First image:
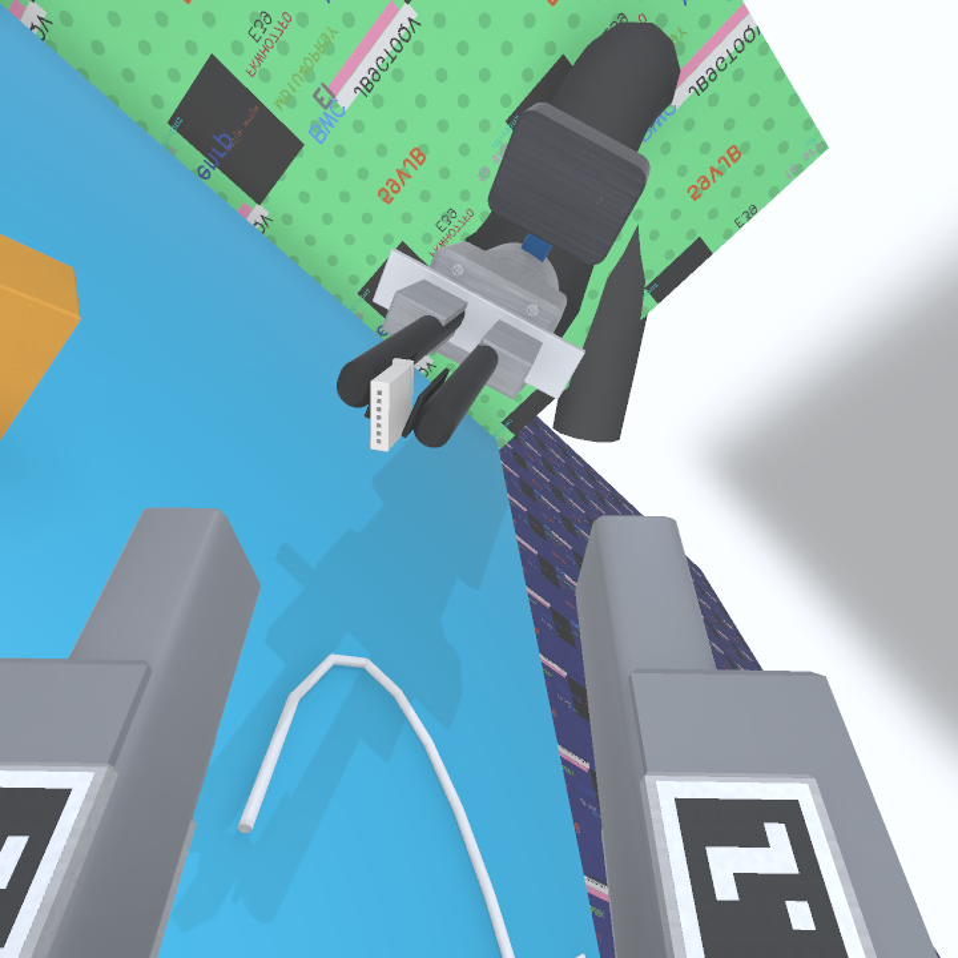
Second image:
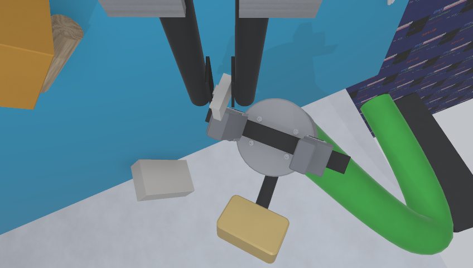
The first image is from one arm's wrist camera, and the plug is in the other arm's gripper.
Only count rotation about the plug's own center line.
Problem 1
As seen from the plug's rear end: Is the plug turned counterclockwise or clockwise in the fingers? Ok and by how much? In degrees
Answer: Clockwise, 20.6°
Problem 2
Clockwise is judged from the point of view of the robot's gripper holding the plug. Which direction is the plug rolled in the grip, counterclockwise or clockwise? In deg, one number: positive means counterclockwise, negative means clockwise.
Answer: -20.6
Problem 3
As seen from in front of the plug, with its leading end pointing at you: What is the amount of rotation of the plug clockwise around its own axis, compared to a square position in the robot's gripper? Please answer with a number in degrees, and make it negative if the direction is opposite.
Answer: -20.6
